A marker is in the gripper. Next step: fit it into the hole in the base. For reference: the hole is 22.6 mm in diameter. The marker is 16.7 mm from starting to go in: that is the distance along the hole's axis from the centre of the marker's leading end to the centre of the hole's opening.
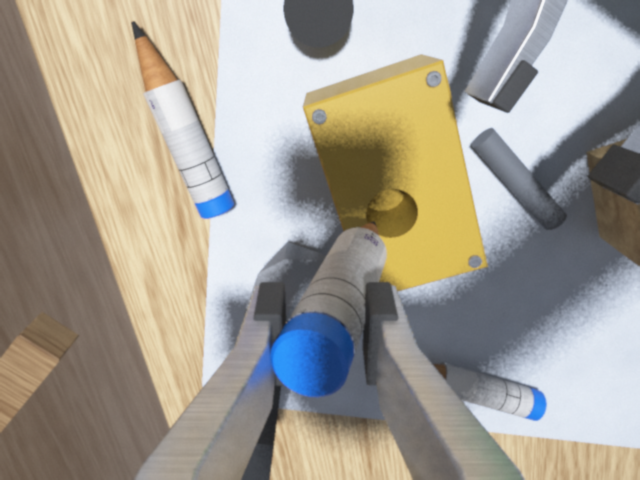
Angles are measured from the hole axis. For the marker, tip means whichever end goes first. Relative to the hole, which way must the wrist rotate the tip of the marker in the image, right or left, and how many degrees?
Left, 13 degrees
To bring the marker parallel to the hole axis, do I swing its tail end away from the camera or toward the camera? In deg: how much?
5° away
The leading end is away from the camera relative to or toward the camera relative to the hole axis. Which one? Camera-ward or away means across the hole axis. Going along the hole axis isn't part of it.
toward
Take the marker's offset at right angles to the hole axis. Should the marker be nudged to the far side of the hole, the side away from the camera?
Yes
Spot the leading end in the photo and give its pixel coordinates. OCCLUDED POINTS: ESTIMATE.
(373, 223)
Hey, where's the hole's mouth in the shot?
(392, 213)
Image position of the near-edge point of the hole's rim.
(384, 190)
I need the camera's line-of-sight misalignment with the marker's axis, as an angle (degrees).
22
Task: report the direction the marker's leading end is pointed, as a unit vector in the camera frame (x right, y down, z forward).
[0.26, -0.38, 0.89]
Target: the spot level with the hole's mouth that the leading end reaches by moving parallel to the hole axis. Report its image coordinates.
(369, 209)
